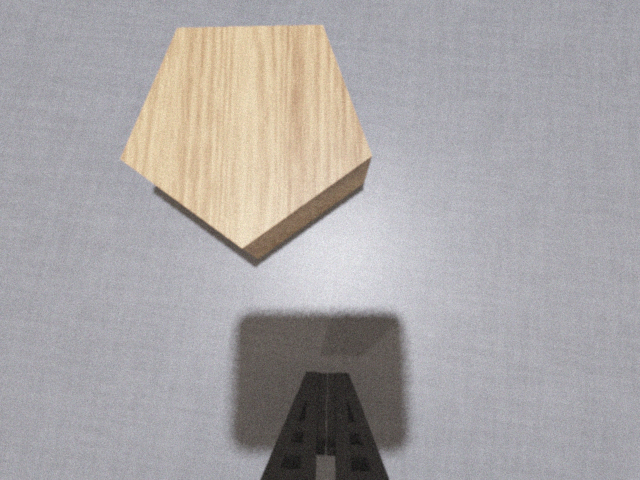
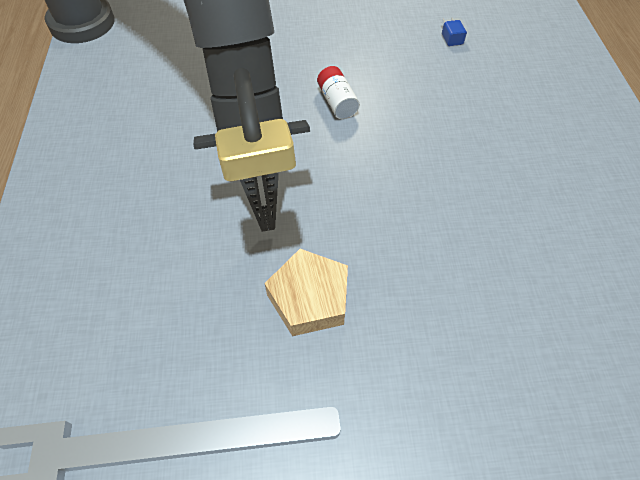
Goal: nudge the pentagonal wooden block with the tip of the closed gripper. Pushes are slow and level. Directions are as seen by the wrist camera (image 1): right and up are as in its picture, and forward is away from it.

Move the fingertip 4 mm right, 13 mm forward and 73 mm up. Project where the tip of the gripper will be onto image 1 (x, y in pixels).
[336, 164]

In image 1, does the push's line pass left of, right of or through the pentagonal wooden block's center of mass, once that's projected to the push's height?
Right of it

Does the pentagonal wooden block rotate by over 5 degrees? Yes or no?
Yes
